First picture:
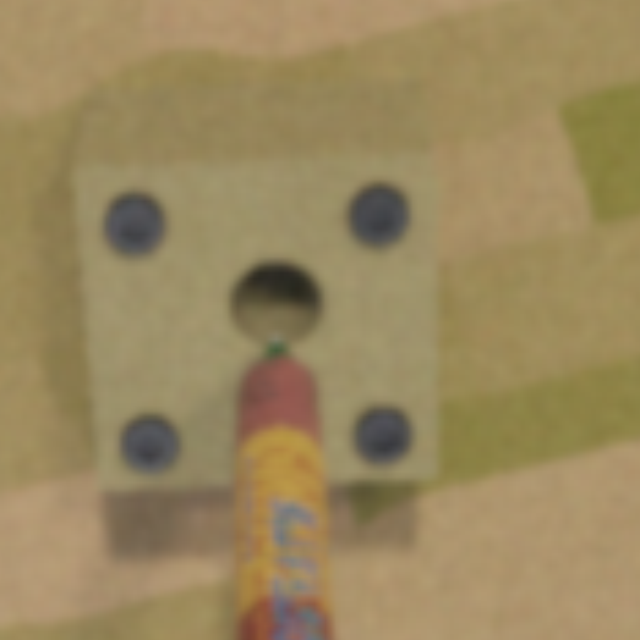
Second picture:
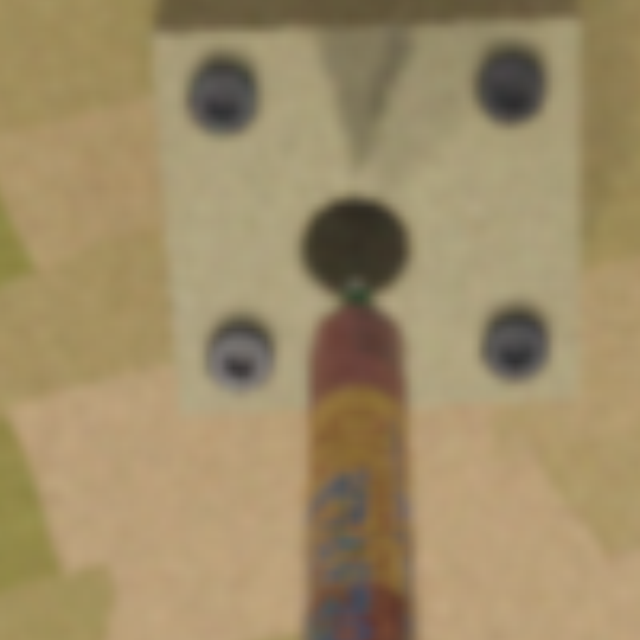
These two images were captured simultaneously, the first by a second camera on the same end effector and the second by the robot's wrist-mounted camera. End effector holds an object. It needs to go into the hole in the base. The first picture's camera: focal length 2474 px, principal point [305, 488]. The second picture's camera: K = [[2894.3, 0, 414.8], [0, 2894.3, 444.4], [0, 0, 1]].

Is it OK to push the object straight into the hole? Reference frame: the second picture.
Yes. It's lined up and straight, so slide it straight in.
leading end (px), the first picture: [276, 339]
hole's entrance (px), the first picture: [276, 306]
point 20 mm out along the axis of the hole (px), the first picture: [278, 396]
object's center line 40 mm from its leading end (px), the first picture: [282, 546]
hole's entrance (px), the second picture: [355, 248]
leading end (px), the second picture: [357, 283]
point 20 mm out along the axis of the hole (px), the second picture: [356, 353]
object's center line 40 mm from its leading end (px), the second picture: [359, 525]
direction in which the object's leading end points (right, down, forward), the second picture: [-0.02, -0.47, 0.88]
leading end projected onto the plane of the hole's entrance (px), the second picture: [356, 246]
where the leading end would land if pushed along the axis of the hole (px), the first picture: [275, 308]
